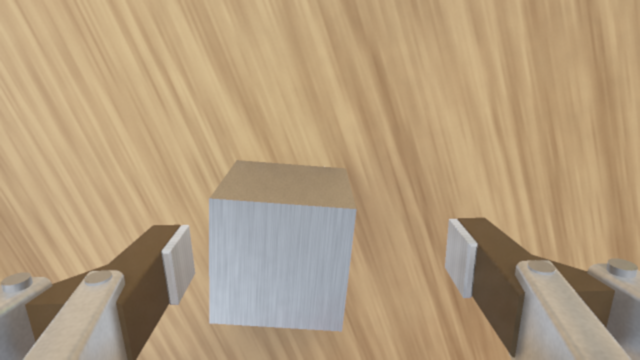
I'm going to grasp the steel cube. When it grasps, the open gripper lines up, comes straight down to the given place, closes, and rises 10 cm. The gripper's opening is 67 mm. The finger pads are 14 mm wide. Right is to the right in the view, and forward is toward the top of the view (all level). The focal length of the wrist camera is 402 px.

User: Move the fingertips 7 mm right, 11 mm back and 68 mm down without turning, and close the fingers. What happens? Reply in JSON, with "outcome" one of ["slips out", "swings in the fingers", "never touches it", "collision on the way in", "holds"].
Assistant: {"outcome": "collision on the way in"}

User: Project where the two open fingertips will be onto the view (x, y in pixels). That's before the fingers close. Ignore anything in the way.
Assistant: [257, 198] and [411, 195]

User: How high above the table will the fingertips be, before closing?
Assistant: 31 mm

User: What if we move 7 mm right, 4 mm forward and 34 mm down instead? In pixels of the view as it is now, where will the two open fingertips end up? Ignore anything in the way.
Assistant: [242, 192] and [437, 188]

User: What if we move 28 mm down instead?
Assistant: [217, 209] and [419, 204]

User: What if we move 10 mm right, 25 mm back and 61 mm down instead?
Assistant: [262, 233] and [418, 229]

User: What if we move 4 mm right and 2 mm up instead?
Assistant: [205, 252] and [462, 246]

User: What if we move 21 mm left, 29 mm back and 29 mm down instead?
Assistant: [164, 285] and [353, 280]

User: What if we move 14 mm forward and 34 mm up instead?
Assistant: [128, 269] and [514, 260]

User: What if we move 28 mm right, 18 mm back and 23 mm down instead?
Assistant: [302, 264] and [502, 260]

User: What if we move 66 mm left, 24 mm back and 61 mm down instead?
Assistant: [83, 234] and [241, 230]
